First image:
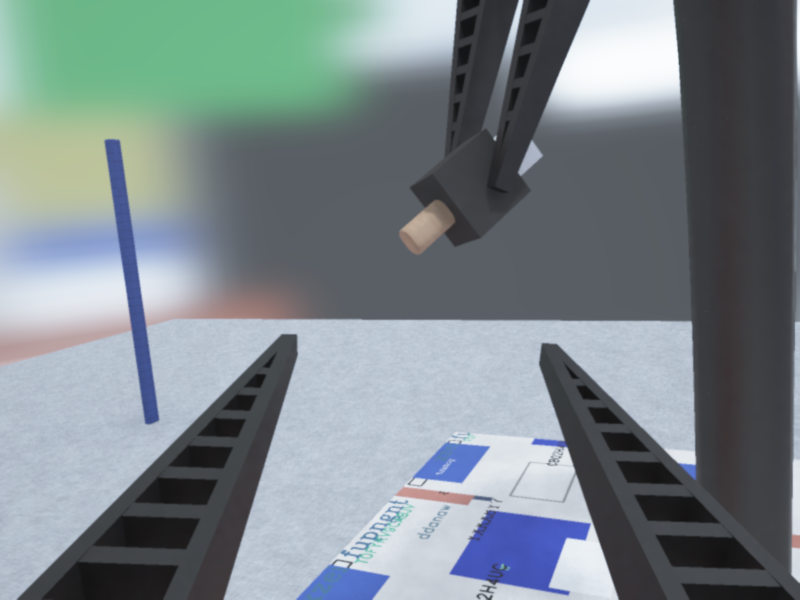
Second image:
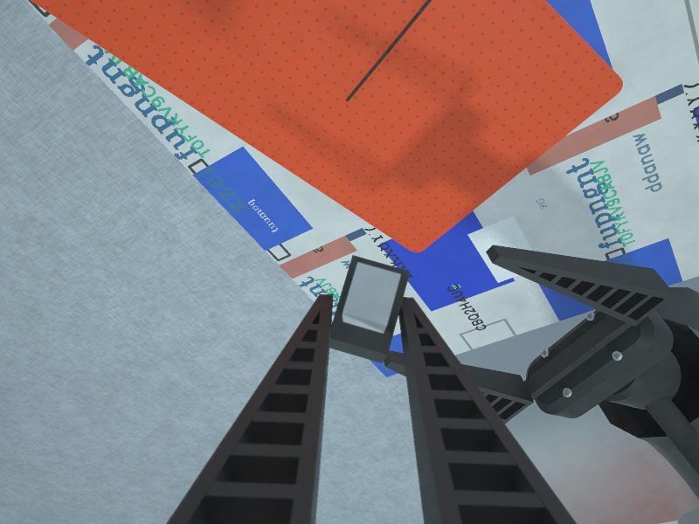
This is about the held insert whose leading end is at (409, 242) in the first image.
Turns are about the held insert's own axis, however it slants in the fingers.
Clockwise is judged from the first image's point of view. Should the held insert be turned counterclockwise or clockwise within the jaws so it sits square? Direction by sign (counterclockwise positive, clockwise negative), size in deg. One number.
-14

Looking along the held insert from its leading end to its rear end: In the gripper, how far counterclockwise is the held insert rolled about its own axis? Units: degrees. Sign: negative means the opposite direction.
14

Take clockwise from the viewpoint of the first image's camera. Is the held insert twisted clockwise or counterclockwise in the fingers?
Counterclockwise
